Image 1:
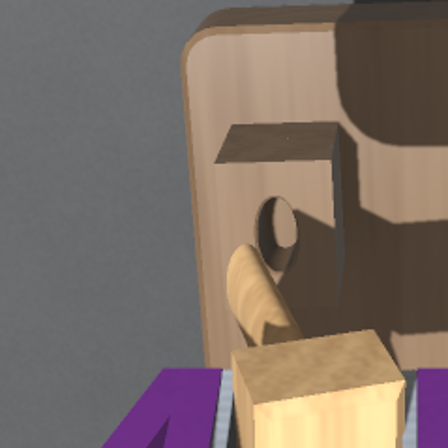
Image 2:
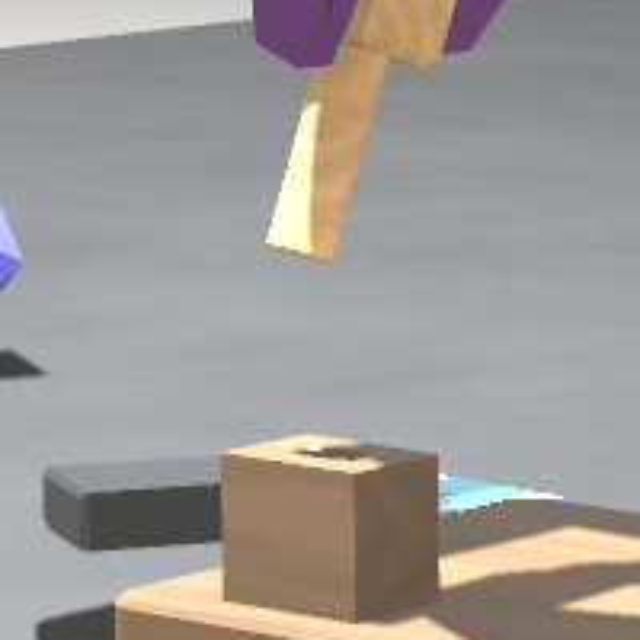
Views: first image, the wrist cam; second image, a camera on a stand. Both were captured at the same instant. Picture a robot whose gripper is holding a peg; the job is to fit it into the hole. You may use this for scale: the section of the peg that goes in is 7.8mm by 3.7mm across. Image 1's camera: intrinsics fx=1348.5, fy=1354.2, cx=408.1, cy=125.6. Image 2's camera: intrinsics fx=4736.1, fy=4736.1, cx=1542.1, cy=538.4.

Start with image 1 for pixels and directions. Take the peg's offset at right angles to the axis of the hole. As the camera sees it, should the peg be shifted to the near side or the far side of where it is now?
the far side

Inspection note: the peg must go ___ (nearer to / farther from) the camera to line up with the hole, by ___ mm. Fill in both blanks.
Farther from, 2.4 mm

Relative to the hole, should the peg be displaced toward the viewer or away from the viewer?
Away from the viewer

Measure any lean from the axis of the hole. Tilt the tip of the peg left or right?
Right

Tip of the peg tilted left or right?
Left

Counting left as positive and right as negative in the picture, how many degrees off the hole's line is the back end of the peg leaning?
-18.9°

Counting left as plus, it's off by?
1.8 mm

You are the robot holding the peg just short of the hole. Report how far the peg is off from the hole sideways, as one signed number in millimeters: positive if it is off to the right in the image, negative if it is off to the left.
-1.8 mm

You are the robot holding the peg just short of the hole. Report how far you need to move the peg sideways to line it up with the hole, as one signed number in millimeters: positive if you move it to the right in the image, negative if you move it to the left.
+1.8 mm
